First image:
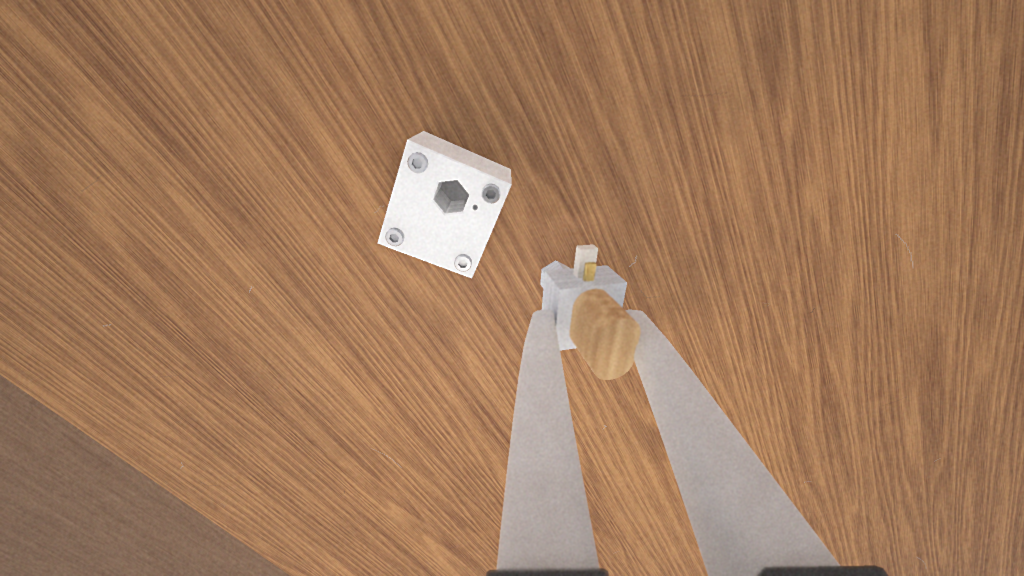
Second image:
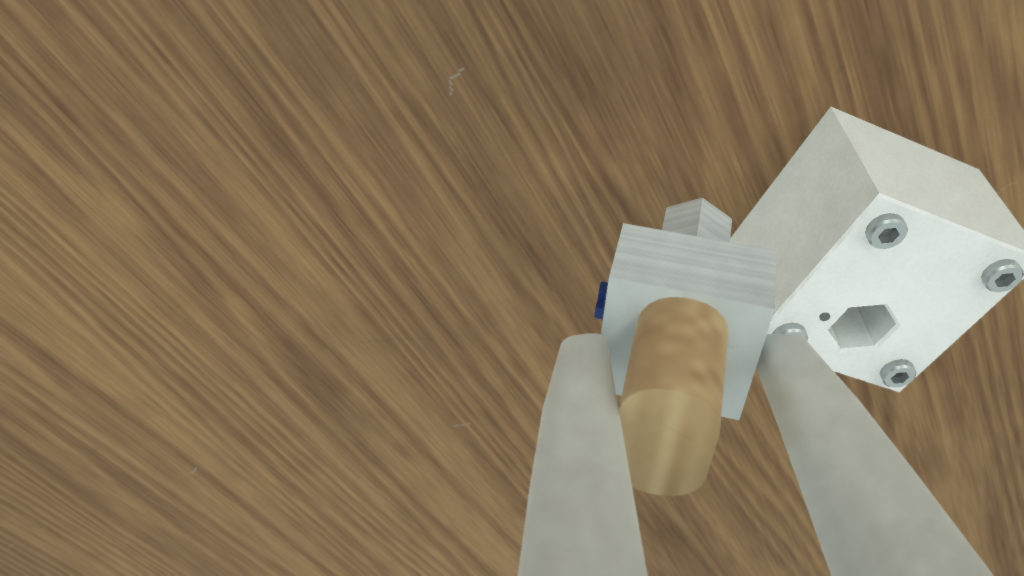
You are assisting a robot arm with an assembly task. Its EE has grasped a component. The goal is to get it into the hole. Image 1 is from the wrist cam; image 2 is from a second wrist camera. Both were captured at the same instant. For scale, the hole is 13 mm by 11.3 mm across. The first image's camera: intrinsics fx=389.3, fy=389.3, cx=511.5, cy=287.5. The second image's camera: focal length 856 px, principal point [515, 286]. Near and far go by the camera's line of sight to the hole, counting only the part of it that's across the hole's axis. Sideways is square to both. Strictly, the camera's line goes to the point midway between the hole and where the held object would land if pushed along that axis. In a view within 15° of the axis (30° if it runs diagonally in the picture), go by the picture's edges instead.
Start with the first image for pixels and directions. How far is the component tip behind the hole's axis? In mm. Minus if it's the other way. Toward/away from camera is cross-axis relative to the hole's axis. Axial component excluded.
27.8
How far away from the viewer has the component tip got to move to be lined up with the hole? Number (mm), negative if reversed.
-27.8
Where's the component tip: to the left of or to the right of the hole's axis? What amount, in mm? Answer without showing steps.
37.6 mm right
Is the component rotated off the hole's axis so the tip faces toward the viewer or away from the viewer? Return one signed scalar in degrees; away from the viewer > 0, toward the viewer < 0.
-1
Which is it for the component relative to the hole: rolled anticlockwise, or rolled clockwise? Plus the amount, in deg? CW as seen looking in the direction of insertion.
21° anticlockwise
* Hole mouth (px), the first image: [451, 197]
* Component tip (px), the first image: [553, 274]
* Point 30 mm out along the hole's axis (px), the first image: [437, 224]
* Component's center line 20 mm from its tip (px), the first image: [575, 300]
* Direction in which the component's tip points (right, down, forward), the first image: [-0.27, -0.46, 0.85]
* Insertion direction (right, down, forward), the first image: [-0.02, -0.46, 0.89]
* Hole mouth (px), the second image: [862, 329]
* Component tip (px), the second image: [696, 226]
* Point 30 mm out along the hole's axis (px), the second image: [919, 455]
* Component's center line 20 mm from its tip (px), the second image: [684, 303]
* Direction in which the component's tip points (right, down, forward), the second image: [0.24, -0.63, 0.74]
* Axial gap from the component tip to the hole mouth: 4.1 mm
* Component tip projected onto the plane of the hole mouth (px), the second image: [692, 211]
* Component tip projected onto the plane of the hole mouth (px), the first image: [552, 270]
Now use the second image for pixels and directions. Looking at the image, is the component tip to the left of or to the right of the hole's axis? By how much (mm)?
20.7 mm left
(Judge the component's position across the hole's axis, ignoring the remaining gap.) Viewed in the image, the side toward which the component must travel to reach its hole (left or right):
Right
